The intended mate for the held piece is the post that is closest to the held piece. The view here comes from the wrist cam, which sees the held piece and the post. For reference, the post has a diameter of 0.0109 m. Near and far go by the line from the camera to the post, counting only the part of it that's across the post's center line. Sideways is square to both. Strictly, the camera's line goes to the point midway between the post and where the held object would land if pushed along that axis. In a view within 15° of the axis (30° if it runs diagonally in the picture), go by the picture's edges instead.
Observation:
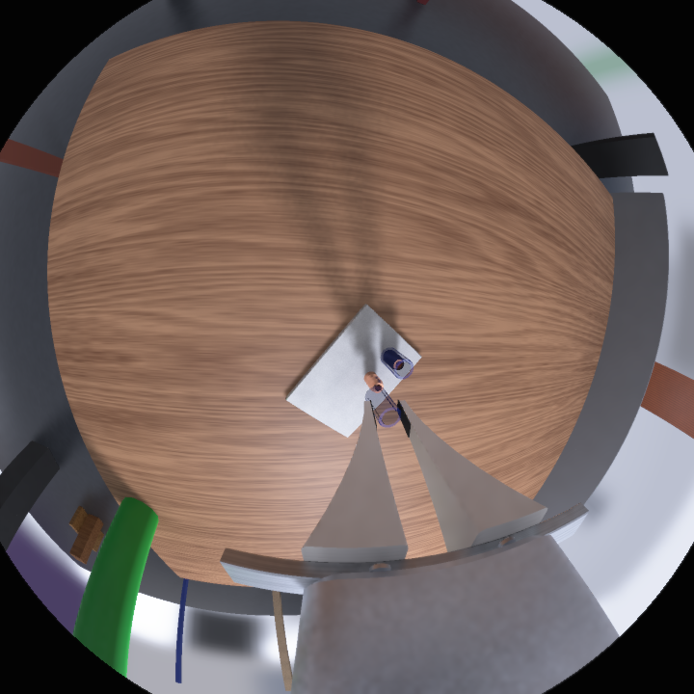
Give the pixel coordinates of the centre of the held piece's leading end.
(375, 395)
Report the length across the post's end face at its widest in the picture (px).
11
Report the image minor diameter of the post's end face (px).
9
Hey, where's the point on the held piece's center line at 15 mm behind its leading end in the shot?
(382, 406)
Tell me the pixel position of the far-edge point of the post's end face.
(381, 391)
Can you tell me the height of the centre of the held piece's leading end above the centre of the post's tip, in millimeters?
8
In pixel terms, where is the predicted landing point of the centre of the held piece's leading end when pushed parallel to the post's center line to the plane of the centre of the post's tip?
(371, 390)
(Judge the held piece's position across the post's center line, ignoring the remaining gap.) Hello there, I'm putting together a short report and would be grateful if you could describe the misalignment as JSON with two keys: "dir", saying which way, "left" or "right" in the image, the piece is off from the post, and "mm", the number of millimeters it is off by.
{"dir": "left", "mm": 5}
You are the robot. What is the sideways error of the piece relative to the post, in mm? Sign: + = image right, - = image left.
-5 mm
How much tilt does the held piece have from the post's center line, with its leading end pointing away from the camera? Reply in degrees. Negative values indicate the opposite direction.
-3
